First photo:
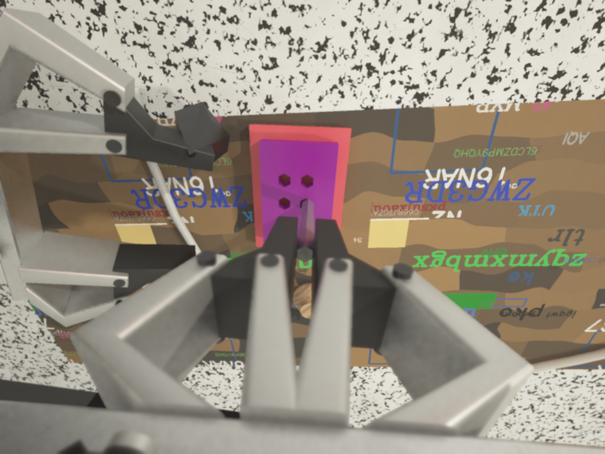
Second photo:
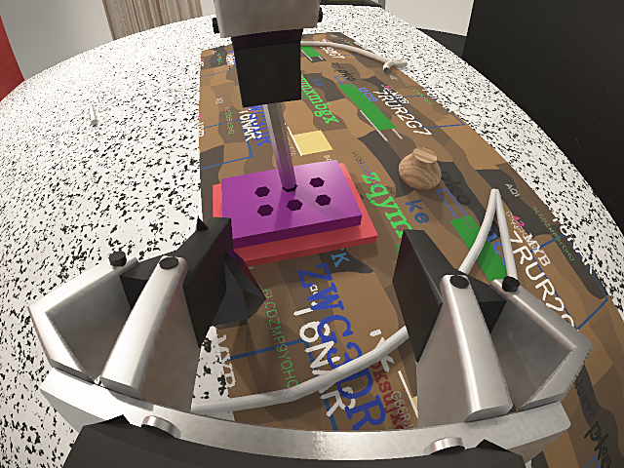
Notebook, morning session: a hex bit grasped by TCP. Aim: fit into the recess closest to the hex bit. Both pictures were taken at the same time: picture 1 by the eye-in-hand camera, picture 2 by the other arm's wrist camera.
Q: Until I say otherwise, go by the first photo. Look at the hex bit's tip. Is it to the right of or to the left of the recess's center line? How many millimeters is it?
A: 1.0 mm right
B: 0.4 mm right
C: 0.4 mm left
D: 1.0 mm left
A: A

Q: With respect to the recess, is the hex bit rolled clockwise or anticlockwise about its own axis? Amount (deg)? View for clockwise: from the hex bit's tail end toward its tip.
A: Clockwise, 1 deg

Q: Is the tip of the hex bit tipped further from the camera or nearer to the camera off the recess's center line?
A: Further
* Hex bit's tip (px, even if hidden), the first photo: (307, 204)
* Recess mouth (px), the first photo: (306, 204)
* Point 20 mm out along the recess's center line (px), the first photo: (304, 220)
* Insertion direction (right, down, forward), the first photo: [0.04, -0.45, 0.89]
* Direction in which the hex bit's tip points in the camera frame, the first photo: [0.04, -0.36, 0.93]
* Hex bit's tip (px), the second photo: (289, 184)
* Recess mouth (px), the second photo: (289, 186)
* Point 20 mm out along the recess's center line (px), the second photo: (286, 153)
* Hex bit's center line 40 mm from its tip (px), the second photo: (273, 111)
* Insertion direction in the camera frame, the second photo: [0.01, 0.61, 0.79]
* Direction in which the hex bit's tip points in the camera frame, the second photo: [0.10, 0.59, 0.80]
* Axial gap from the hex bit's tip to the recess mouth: 0.4 mm
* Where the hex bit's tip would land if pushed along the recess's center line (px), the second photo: (289, 185)
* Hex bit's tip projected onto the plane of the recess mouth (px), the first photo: (307, 204)

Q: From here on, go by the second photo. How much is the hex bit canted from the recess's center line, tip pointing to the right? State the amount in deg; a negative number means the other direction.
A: 5

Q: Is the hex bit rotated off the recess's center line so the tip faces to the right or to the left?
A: Right
